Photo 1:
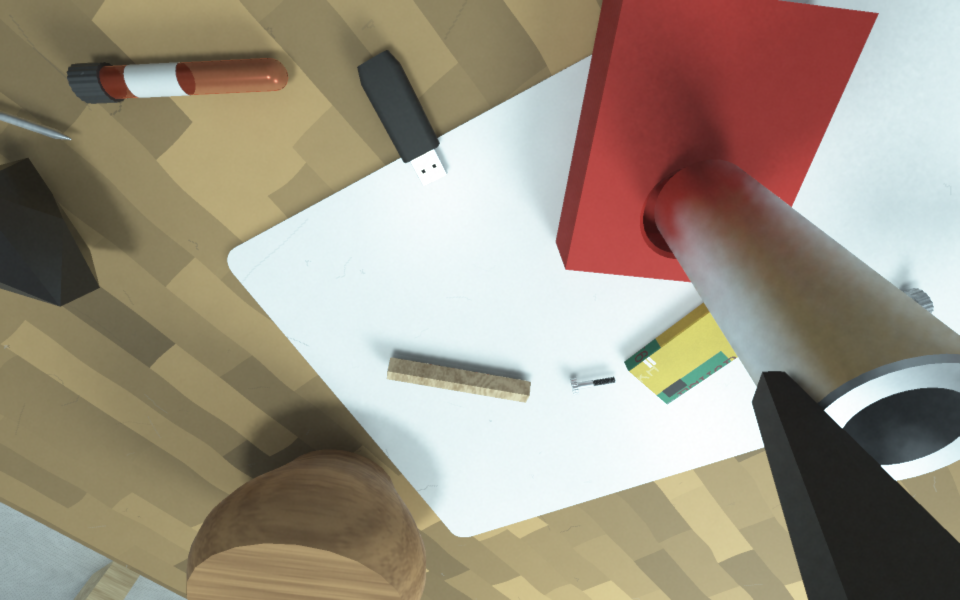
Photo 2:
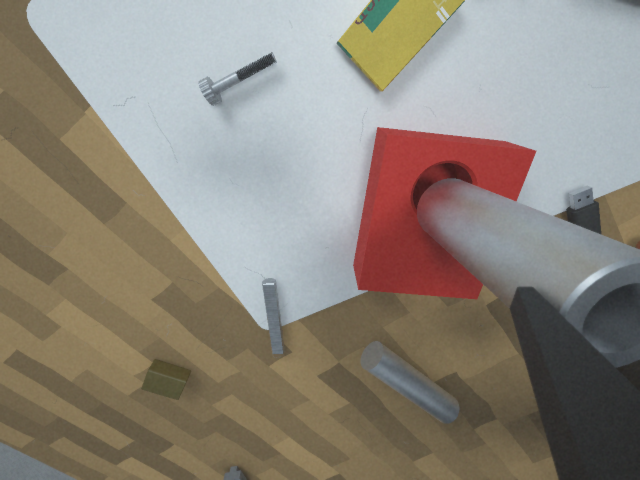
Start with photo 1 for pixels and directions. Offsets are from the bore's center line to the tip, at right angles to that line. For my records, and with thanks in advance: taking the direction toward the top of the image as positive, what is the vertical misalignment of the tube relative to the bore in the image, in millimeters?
+6 mm

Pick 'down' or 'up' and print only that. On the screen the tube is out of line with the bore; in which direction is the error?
up

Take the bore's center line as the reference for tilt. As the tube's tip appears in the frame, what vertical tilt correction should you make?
Tip tilted down

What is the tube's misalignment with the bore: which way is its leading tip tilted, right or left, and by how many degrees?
Right, 3 degrees

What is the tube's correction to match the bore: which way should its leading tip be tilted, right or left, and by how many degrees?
Left, 3 degrees
